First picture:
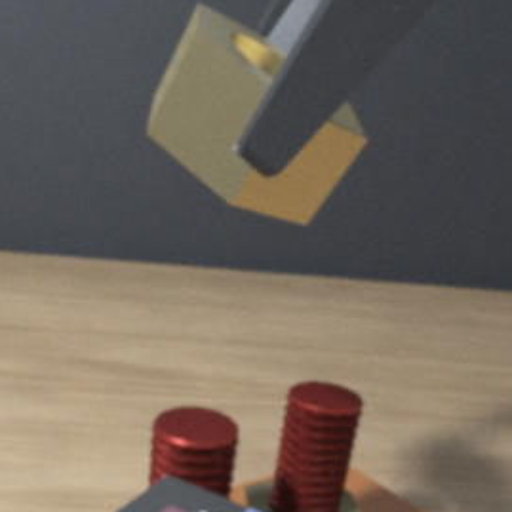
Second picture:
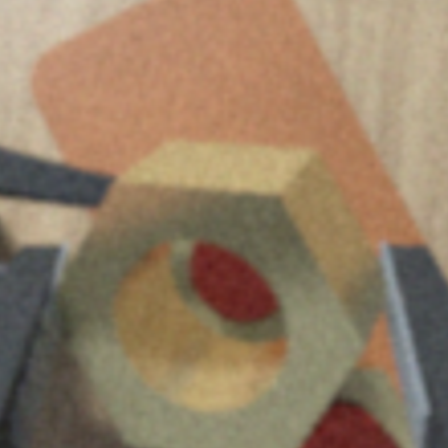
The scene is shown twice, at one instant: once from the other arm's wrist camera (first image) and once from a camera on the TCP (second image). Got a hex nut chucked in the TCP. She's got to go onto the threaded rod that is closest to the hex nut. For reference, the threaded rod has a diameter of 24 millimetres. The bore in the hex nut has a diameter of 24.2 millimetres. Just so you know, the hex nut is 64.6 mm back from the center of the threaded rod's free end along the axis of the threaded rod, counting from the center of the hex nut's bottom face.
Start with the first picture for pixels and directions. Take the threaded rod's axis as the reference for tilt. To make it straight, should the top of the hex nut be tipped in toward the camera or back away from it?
It should be tipped 15.2 degrees back away from the camera.

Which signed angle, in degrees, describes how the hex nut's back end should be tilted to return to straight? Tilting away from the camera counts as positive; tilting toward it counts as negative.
+15.2°

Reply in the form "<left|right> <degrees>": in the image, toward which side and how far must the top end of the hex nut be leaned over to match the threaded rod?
left 25.4

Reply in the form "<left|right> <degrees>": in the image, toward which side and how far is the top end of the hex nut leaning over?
right 25.4
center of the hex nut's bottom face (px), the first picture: (228, 161)
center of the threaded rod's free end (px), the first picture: (196, 423)
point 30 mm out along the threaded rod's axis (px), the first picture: (207, 313)
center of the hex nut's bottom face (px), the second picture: (245, 268)
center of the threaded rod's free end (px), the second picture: (245, 266)
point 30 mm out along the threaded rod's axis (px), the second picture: (246, 263)
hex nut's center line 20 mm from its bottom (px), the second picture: (200, 325)
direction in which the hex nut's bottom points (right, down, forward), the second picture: [0.30, -0.23, 0.92]
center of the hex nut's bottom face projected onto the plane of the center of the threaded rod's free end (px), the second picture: (243, 273)
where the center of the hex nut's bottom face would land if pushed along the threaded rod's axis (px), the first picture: (201, 424)

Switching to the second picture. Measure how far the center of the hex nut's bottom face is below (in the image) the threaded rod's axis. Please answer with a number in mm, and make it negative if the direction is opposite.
1

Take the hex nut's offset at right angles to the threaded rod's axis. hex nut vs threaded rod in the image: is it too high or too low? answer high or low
low
